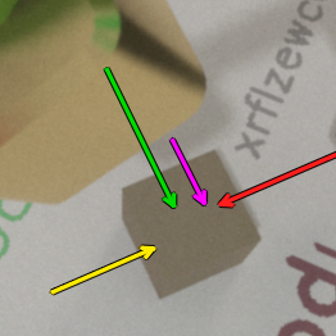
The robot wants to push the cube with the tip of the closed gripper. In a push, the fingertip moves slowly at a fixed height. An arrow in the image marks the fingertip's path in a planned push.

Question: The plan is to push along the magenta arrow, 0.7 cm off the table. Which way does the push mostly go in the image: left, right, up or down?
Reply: down

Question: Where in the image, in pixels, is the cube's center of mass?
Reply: (185, 228)

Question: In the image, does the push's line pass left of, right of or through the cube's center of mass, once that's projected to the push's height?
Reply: Right of it

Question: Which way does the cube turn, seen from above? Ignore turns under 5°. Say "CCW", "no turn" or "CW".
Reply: CW
